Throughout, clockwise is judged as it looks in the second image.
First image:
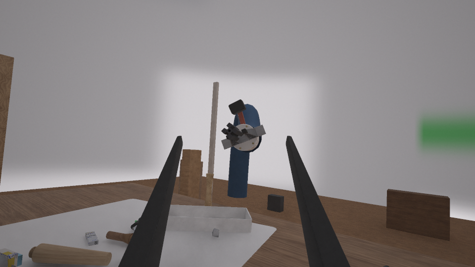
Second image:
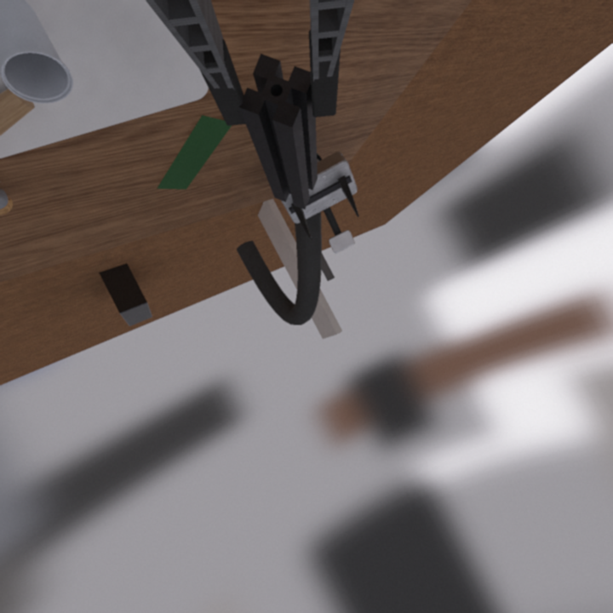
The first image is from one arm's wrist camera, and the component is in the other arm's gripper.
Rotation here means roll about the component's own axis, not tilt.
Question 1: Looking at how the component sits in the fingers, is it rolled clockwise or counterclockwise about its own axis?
Clockwise
